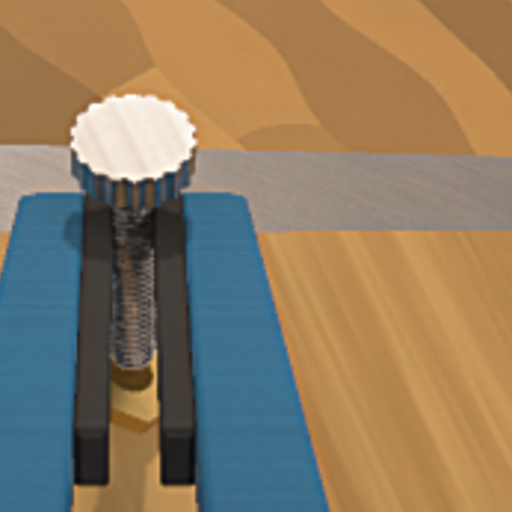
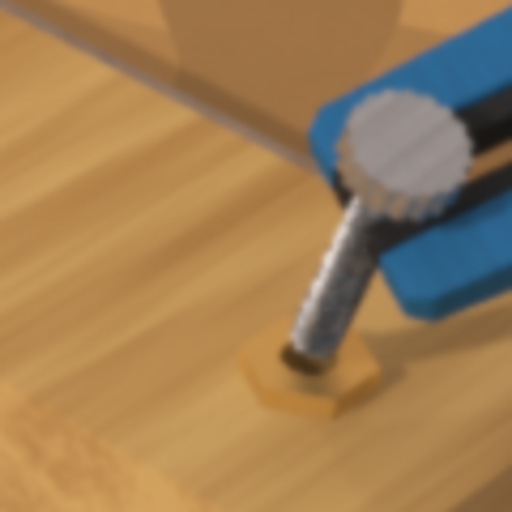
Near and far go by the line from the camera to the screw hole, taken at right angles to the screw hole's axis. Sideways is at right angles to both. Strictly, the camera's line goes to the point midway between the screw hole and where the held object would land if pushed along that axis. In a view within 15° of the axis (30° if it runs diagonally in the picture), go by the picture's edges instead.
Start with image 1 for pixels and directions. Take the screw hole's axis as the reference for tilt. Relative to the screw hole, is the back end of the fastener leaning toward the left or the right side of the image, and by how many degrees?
Toward the left side, 20 degrees

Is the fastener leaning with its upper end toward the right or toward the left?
Its upper end is leaning toward the left.

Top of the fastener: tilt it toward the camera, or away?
Away
